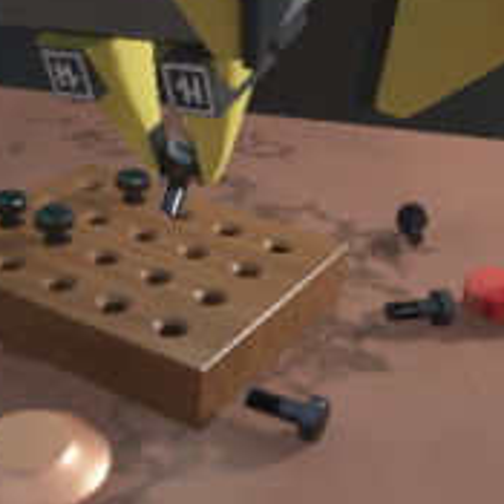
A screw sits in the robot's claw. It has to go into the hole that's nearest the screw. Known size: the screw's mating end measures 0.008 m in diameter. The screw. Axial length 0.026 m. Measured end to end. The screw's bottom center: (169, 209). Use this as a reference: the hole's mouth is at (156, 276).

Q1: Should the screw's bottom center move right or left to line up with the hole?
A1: left

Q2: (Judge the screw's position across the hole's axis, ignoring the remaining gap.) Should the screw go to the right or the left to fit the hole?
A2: It should go to the left.

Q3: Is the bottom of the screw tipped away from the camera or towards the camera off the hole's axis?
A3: away

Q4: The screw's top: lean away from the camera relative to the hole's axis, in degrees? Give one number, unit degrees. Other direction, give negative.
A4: -14

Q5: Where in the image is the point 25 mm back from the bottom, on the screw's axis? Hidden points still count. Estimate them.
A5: (186, 153)

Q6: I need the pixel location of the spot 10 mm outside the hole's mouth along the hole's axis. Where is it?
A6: (155, 252)

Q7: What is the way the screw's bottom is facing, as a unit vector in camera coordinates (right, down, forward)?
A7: [-0.30, 0.69, 0.66]

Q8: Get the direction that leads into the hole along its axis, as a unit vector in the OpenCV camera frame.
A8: [-0.06, 0.85, 0.52]

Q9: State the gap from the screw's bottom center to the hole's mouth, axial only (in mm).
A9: 24.3 mm

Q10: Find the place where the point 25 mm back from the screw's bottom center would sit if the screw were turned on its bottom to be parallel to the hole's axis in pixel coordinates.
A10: (170, 143)

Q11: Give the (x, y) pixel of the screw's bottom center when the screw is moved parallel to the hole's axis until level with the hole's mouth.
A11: (169, 268)
